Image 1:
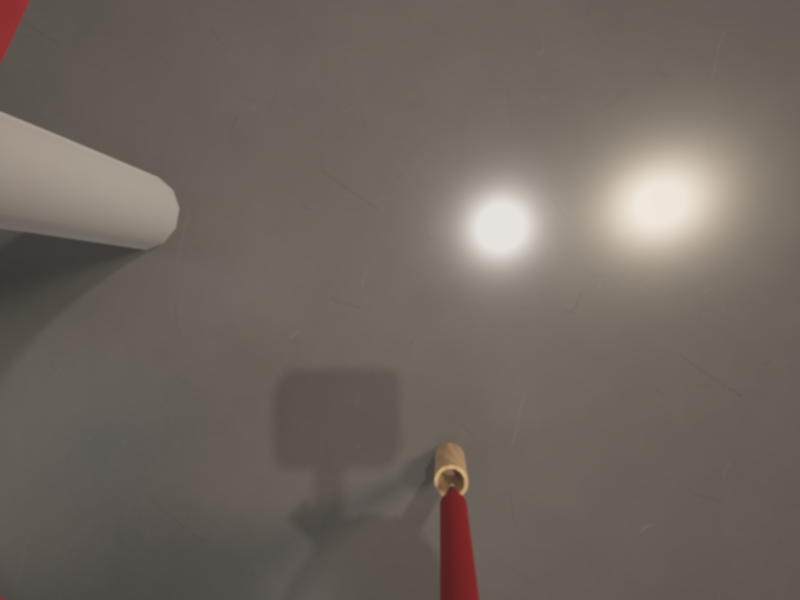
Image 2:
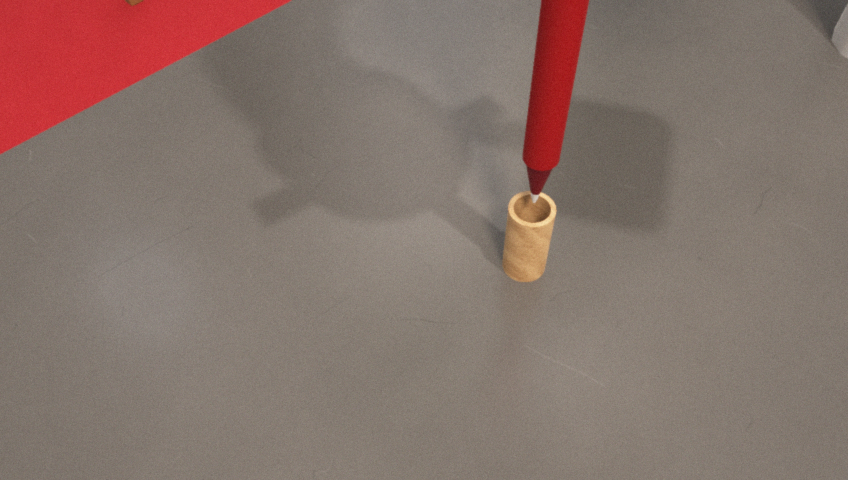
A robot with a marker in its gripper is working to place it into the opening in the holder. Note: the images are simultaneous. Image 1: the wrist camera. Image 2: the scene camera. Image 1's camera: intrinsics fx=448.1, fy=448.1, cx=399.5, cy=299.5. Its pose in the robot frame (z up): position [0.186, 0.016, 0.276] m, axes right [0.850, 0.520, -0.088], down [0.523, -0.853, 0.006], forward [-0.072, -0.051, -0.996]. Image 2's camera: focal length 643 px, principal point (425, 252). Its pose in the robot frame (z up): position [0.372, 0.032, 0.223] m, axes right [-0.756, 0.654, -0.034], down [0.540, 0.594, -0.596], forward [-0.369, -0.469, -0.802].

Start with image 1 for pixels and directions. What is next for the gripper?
It's lined up and straight, so guide it straight in.
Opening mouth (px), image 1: (451, 481)
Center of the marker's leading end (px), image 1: (452, 484)
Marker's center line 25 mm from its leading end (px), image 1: (453, 506)
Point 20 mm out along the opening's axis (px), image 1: (452, 498)
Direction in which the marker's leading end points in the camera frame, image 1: [0.09, -0.01, 1.00]
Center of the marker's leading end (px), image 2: (534, 201)
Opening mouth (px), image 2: (532, 208)
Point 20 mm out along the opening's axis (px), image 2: (537, 171)
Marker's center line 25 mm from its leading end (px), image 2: (541, 153)
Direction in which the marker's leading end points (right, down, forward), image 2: [0.03, 0.60, 0.80]
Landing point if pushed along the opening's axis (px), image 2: (532, 209)
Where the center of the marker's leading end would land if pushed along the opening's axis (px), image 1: (451, 481)
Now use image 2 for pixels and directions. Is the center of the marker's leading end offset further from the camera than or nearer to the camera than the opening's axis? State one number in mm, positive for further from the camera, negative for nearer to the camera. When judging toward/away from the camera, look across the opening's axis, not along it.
-0.3
